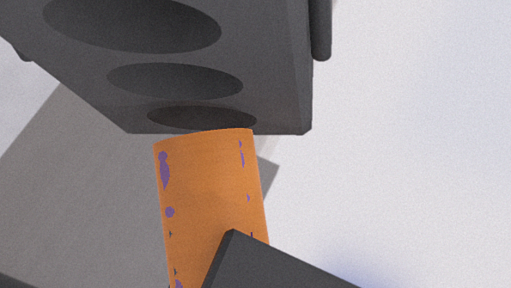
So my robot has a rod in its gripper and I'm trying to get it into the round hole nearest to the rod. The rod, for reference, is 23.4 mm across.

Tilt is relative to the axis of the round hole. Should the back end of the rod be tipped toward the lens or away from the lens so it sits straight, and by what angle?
Toward the lens, 4°
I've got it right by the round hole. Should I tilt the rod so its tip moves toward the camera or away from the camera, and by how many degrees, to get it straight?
Tip away from the camera, 4°
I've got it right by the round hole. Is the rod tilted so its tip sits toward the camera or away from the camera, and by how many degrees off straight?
Tip toward the camera, 4°
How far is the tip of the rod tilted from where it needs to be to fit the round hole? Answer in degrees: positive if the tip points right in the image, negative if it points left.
-11°
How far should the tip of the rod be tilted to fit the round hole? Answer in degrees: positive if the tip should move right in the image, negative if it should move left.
+11°
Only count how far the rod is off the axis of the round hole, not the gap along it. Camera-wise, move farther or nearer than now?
Farther
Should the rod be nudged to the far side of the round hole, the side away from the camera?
Yes
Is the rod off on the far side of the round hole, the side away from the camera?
No
